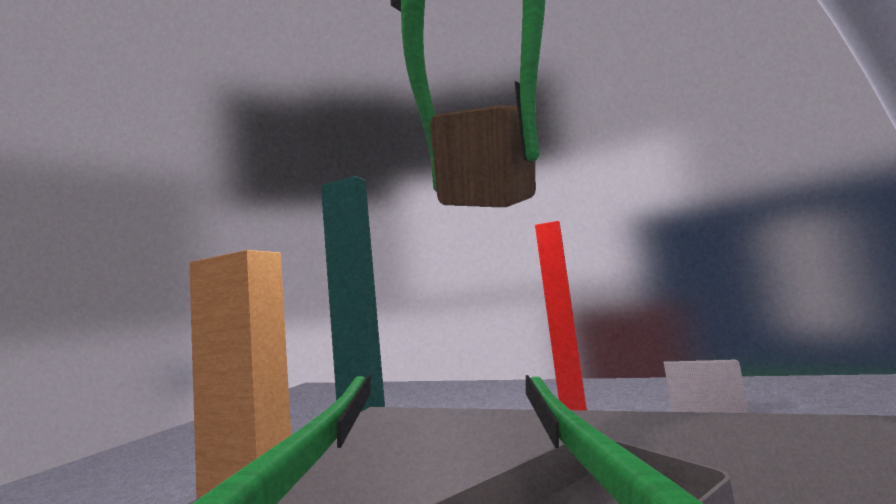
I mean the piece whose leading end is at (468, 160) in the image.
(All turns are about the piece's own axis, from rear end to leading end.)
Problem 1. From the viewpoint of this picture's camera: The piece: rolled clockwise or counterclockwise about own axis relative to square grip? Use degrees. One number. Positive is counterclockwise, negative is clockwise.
-15
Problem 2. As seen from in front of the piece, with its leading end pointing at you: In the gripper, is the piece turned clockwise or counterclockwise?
Clockwise
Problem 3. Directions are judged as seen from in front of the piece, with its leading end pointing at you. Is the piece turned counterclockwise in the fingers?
No
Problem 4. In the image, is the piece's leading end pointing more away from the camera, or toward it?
Toward
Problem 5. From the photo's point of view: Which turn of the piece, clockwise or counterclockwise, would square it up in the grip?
Counterclockwise
